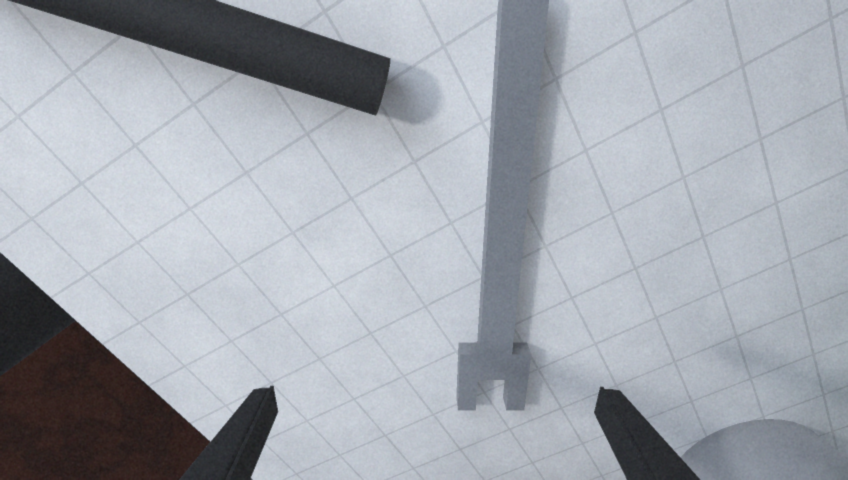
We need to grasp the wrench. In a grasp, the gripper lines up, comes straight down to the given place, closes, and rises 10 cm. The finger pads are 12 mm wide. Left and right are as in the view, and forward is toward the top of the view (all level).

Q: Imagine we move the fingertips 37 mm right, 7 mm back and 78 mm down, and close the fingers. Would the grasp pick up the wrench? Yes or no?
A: Yes

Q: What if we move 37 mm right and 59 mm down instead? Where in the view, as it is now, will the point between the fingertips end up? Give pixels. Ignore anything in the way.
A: (510, 304)

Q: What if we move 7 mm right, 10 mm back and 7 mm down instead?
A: (453, 404)
